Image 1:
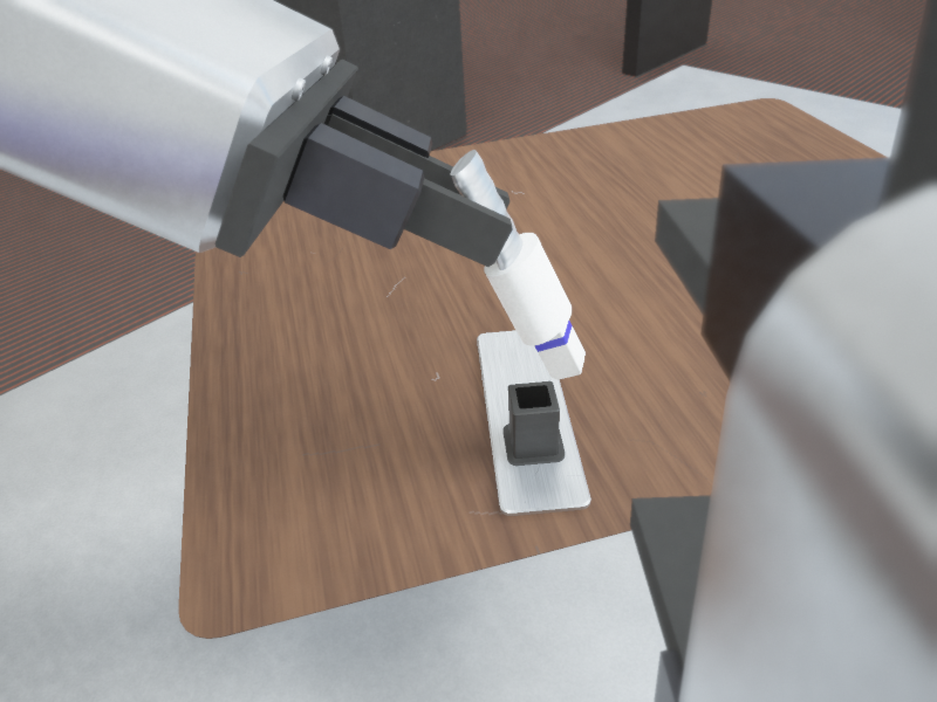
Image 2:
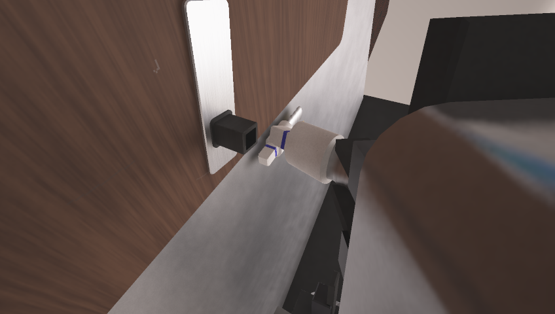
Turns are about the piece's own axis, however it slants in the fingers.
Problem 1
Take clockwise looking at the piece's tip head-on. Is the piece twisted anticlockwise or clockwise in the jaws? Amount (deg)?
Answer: Anticlockwise, 16°
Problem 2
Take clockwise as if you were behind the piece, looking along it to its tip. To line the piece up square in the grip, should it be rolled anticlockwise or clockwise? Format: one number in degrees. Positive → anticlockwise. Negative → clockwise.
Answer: +16
